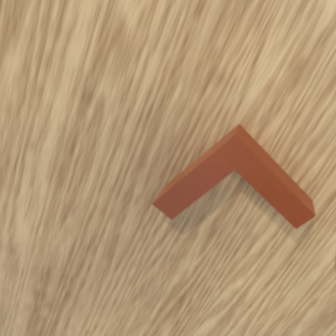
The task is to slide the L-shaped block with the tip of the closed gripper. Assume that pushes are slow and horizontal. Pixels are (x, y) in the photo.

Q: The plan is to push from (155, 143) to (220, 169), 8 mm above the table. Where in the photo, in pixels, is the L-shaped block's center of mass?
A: (237, 178)

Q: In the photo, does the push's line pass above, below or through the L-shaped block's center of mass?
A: Through it

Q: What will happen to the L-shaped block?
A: It slides along with almost no turn.
